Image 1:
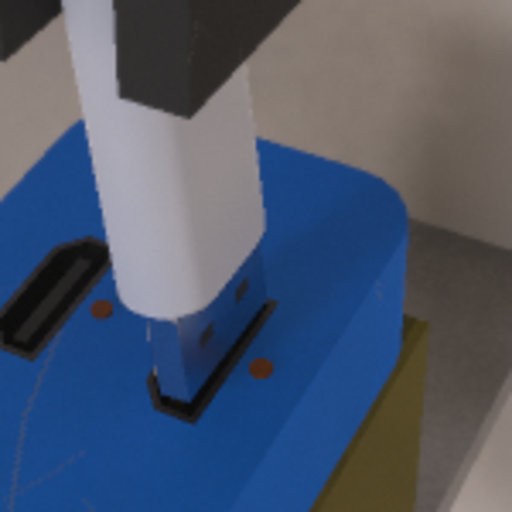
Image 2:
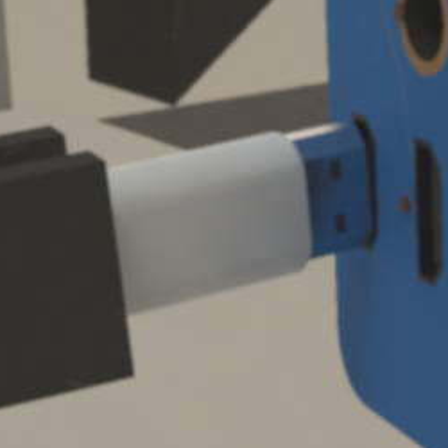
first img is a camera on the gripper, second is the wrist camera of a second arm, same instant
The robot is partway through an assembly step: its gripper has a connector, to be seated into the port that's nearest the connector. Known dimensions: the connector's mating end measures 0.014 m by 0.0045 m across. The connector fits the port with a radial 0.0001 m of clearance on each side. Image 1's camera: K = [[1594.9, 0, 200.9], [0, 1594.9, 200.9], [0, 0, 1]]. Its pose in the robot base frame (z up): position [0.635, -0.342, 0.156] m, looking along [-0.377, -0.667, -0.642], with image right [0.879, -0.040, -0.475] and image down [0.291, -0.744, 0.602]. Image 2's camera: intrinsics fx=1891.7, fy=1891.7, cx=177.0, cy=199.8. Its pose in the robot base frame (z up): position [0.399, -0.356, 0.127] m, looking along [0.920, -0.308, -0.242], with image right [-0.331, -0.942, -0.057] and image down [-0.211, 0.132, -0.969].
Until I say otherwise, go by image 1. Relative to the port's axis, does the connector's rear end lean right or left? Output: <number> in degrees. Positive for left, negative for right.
4.3

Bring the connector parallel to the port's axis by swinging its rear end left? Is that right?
No

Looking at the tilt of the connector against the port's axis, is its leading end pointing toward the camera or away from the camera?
Toward
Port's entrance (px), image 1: (206, 350)
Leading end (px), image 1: (206, 344)
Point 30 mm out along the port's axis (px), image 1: (191, 68)
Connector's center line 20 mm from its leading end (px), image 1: (176, 150)
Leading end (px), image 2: (360, 184)
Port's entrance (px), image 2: (365, 183)
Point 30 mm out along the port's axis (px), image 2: (111, 219)
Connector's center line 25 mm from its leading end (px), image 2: (161, 233)
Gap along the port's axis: 0.7 mm
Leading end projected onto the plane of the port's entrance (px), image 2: (365, 184)
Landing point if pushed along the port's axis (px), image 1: (207, 349)
